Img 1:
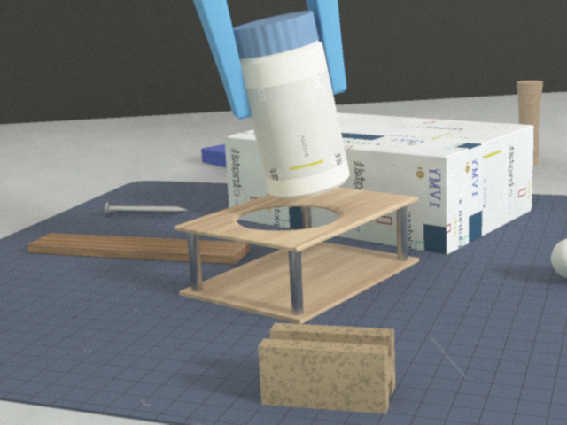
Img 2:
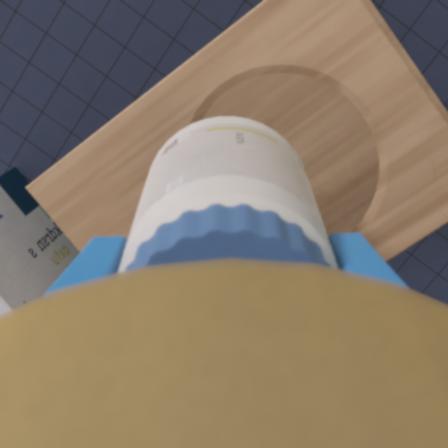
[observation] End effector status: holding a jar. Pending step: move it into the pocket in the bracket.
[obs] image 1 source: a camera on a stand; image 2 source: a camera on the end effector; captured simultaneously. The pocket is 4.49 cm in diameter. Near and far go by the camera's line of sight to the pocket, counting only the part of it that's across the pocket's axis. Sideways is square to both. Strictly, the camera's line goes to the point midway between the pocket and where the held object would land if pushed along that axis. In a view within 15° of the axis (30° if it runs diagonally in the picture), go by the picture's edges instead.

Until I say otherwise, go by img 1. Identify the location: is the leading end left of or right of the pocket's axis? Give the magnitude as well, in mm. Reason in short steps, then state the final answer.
Leading end at [309, 186], pocket at [287, 215]
Gap along the axis ≈ 11.1 mm
Pushed straight in, it lands at [310, 210]
Its miss has a component of 23.2 px right
Scale that way ≈ 2.28 px/mm
Offset = 23.2 / 2.28 = 10.2 mm
Answer: 10.2 mm right
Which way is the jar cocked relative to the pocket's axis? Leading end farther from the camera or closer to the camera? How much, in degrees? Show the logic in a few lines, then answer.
If it were straight, the jar would be seen about 77° from end-on
It's seen about 75° from end-on
Its back end leans 77 - 75 = 2° closer to the camera, so its leading end points farther from the camera
Answer: 2° farther
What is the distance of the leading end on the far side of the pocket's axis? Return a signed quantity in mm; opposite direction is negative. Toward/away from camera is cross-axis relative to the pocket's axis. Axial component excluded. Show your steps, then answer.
Img 1: leading end at [309, 186], pocket at [287, 215]
Img 2: leading end at [228, 194], pocket at [283, 169]
Let g be the gap along the axis, d the offset away from img 1's camera, and s the offset to the right in img 1
s ≈ 10.2 mm
In img 1 it looks 12.2 mm out along the axis: 0.97 g + 0.25 d = 12.2
In img 2 it looks 10.1 mm out along the axis: 0.28 g + 0.95 d + 0.13 s = 10.1
Solving: g = 11.0 mm, d = 6.0 mm
Answer: 6.0
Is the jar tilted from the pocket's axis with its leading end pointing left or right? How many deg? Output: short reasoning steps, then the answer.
Leading end at [309, 186]
50 mm back along its center line: [284, 75]
If it were straight, that would be at [304, 72]
The difference has a component of 20.2 px left
At about 2.36 px/mm, that's 20.2 / 2.36 = 8.6 mm
Its back end leans asin(8.6 / 50) = 10° that way, so its leading end points right
Answer: 10° right
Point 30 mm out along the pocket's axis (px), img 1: [284, 147]
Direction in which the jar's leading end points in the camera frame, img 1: [0.22, 0.93, 0.28]
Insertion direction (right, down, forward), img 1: [0.05, 0.97, 0.25]
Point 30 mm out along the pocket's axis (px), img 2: [267, 207]
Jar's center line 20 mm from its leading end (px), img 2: [228, 222]
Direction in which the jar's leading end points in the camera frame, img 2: [-0.08, -0.34, 0.94]
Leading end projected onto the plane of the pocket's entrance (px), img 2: [236, 180]
